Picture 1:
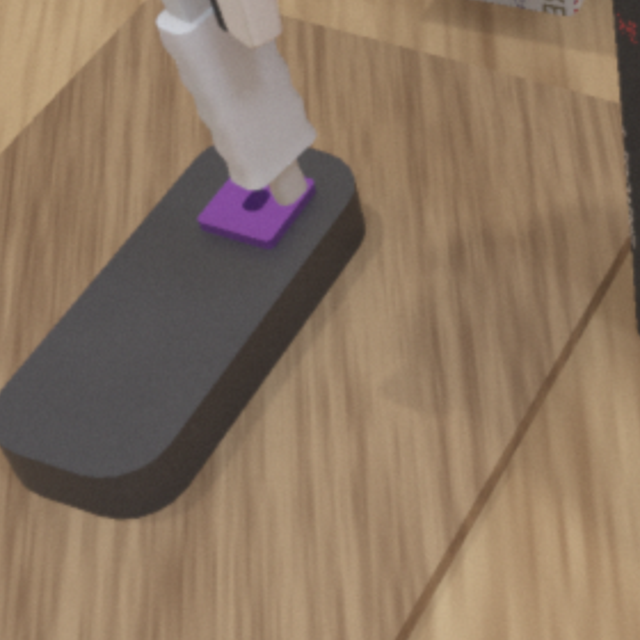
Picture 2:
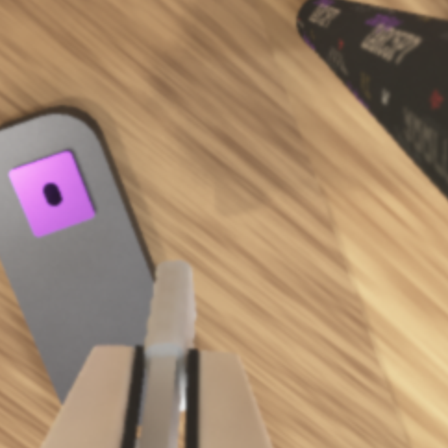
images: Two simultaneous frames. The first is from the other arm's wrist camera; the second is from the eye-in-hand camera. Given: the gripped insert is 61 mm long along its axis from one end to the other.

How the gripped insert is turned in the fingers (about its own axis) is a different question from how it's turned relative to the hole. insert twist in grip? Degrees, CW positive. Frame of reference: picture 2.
-9°
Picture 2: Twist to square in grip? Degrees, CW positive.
+9°
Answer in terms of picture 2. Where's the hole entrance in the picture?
(52, 194)
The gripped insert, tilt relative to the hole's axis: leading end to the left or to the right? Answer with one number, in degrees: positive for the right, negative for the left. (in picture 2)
2
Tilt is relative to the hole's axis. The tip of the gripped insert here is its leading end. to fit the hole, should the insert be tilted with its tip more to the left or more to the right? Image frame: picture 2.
left
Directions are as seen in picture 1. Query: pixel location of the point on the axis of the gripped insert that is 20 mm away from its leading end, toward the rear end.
(241, 84)
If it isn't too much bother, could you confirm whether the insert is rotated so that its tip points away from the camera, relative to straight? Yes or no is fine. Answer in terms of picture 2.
No
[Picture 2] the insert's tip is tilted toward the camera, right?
yes
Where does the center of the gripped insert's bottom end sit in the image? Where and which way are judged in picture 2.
(178, 274)
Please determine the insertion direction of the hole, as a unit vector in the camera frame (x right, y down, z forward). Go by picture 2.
[-0.07, -0.17, 0.98]
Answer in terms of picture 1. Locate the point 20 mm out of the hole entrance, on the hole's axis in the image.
(226, 101)
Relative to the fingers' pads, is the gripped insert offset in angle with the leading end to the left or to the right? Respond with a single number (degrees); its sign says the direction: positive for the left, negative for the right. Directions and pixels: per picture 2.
-1
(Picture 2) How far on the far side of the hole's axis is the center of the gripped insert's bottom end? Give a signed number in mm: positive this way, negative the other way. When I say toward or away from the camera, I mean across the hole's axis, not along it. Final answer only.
3.2
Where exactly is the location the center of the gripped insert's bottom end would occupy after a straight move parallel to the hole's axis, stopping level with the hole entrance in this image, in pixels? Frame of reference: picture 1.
(323, 308)
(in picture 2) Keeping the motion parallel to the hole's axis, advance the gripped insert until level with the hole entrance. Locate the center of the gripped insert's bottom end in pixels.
(178, 234)
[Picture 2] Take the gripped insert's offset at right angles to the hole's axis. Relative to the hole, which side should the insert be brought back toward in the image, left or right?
Left
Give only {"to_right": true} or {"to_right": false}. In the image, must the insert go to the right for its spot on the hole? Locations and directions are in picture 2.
{"to_right": false}
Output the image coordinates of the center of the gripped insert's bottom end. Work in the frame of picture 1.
(291, 193)
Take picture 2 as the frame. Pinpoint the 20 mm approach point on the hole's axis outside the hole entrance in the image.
(38, 224)
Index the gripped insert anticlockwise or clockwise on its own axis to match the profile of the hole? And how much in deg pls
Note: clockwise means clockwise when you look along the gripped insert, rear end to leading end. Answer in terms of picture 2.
Anticlockwise, 15°
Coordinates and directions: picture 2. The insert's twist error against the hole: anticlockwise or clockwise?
The twist error is clockwise.
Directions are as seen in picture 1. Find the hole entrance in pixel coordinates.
(256, 200)
